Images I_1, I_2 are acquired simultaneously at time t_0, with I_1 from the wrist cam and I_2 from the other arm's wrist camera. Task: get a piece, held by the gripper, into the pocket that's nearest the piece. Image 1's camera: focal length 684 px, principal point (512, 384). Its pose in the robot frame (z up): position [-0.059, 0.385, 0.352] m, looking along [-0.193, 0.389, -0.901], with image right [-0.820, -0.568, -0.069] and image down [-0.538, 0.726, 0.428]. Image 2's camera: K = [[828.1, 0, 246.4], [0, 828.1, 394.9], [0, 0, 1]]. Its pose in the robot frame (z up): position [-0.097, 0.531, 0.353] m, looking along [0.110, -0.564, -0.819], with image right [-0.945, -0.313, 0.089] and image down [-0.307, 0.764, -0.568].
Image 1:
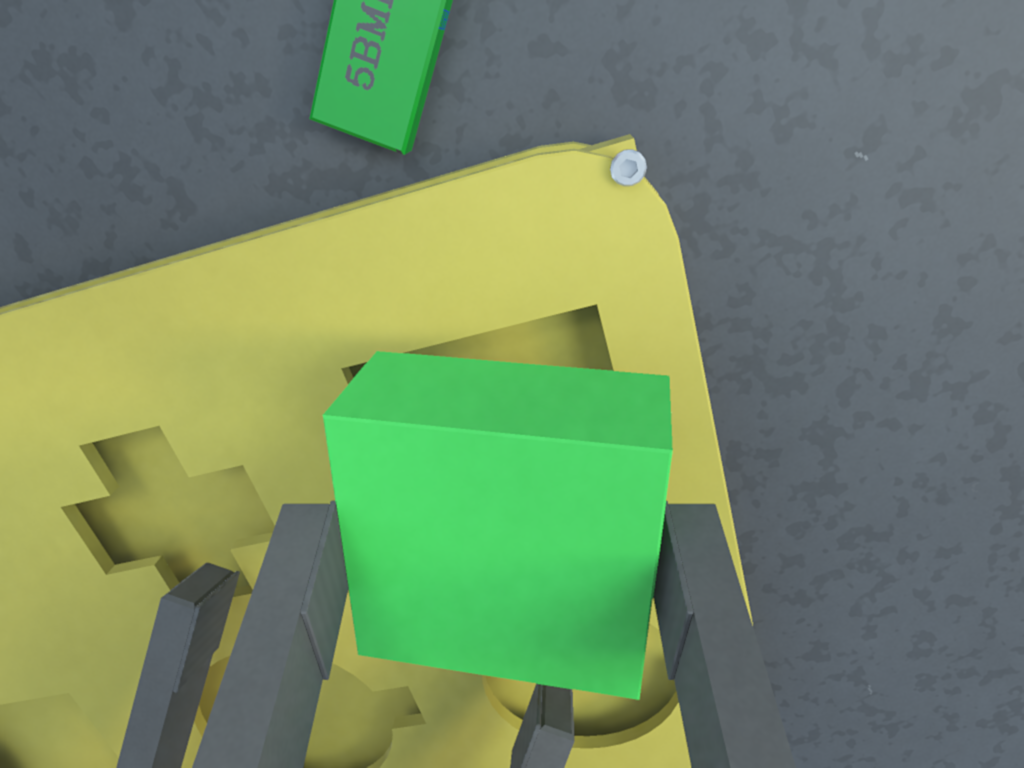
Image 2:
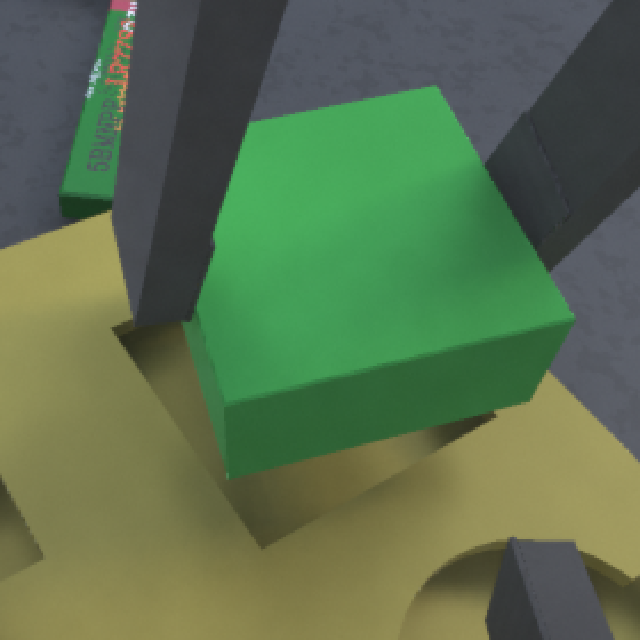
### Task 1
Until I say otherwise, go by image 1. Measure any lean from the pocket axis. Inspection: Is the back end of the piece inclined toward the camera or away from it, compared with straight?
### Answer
The back end is inclined 3° away from the camera.
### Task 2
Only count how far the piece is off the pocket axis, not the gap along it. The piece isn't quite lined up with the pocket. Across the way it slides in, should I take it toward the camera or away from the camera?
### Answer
away
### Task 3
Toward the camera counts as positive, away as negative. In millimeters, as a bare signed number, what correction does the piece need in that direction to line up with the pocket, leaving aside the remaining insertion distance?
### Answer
-1.5
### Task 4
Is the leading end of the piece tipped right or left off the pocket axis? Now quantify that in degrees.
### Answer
Right, 6 deg
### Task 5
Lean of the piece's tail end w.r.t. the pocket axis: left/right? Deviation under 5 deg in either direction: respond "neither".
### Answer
Left
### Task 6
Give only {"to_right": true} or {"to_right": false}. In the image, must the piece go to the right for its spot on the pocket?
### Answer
{"to_right": false}
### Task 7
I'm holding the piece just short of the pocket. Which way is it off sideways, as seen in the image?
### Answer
Right.
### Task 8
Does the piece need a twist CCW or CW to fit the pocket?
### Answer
It needs a 17° twist CCW.
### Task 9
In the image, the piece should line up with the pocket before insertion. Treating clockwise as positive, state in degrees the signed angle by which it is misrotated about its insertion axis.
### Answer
+17°
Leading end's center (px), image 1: (517, 482)
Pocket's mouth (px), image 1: (503, 450)
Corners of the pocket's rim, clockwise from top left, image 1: (341, 368), (597, 303), (653, 526), (427, 569)
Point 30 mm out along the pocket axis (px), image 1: (487, 553)
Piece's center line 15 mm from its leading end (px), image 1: (500, 539)
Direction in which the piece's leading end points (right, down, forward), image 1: [0.18, -0.46, 0.87]
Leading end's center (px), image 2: (331, 316)
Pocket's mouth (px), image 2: (301, 371)
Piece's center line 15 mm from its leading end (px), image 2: (339, 254)
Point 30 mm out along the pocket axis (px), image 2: (332, 245)
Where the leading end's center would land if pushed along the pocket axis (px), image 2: (318, 363)
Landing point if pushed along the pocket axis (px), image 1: (521, 446)
